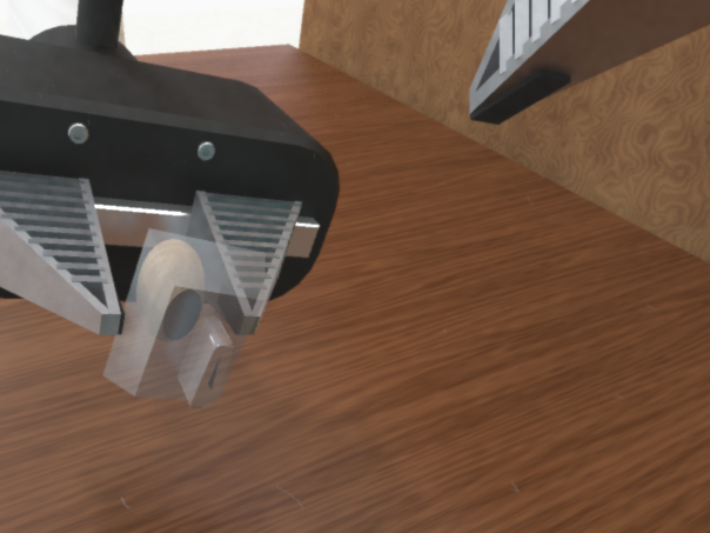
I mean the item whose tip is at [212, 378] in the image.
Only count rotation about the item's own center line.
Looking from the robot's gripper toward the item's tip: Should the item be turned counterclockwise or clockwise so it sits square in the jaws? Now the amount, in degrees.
clockwise, 7.7°
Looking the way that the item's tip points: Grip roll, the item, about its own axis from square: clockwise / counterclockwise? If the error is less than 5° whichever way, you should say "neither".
counterclockwise
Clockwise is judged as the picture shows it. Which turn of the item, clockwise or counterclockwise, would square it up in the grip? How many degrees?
counterclockwise, 7.7°
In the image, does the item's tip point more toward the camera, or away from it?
toward
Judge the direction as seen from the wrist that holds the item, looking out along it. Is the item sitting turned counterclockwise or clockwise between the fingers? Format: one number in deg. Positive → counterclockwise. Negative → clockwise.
7.7
